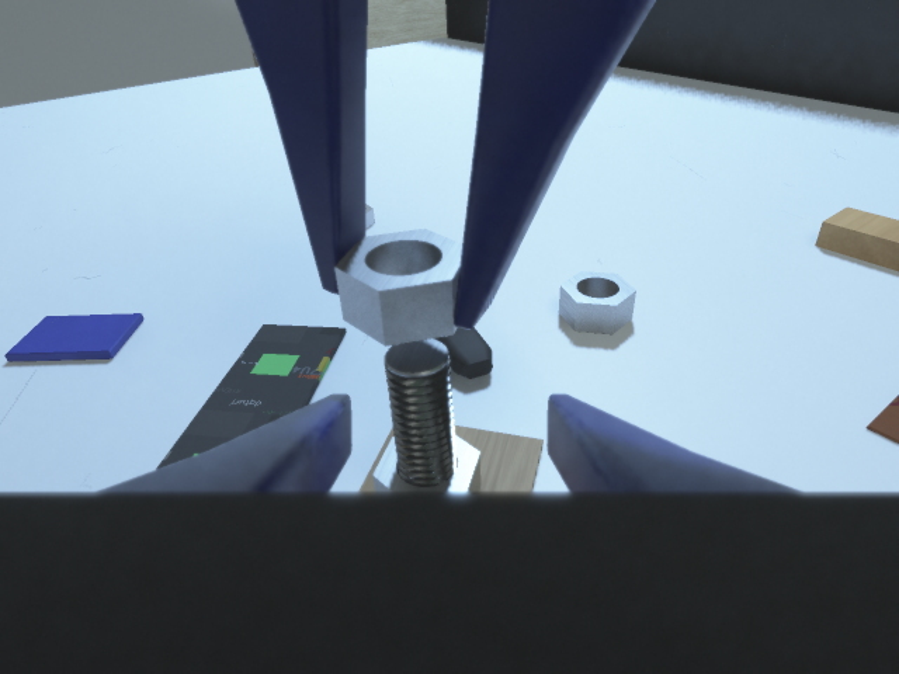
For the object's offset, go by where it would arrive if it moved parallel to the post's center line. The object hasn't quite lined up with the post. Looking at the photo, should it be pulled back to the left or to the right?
It should be pulled back to the right.
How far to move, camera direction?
1.9 mm toward the camera.
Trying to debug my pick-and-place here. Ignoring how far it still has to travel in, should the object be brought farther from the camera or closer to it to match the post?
Closer
